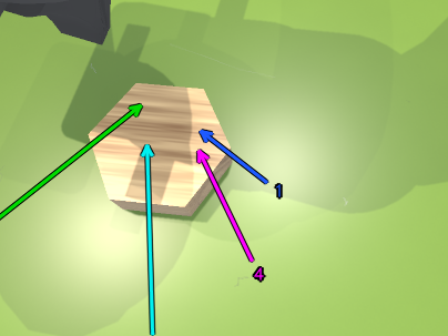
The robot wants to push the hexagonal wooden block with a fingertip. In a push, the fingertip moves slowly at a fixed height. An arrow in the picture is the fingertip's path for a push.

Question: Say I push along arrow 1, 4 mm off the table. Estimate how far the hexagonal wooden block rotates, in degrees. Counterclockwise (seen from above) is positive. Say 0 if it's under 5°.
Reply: 30
